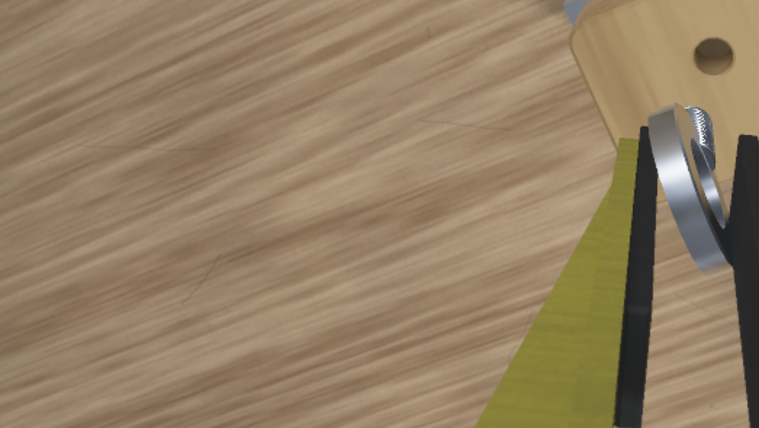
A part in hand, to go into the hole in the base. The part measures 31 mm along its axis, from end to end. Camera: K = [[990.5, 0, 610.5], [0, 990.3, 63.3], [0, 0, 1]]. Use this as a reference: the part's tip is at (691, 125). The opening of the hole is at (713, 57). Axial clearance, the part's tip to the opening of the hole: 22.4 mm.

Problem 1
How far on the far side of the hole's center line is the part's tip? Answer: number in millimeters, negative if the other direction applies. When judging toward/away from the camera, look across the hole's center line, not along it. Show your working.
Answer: Tip at (691, 125), hole at (713, 57)
Gap along the axis ≈ 22.4 mm
Pushed straight in, it lands at (695, 71)
Its miss has a component of 14.4 px farther from the camera
Scale that way ≈ 5.87 px/mm
Offset = 14.4 / 5.87 = 2.5 mm
Answer: 2.5
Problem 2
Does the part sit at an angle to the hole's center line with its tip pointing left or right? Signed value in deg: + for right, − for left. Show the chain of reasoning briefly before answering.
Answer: Tip at (691, 125)
30 mm back along its center line: (695, 226)
If it were straight, that would be at (683, 229)
The difference has a component of 12.1 px right
At about 9.0 px/mm, that's 12.1 / 9.0 = 1.3 mm
Its back end leans asin(1.3 / 30) = 2° that way, so its tip points left
Answer: -2
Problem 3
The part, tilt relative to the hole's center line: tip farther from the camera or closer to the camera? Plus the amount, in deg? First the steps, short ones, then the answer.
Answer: If it were straight, the part would be seen about 23° from end-on
It's seen about 22° from end-on
Its back end leans 23 - 22 = 1° closer to the camera, so its tip points farther from the camera
Answer: 1° farther
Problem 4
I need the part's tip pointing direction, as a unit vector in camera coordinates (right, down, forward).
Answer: [0.06, -0.32, 0.95]
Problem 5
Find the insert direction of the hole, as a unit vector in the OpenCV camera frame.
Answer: [0.11, -0.33, 0.94]
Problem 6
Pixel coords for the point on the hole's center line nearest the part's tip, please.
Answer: (711, 110)
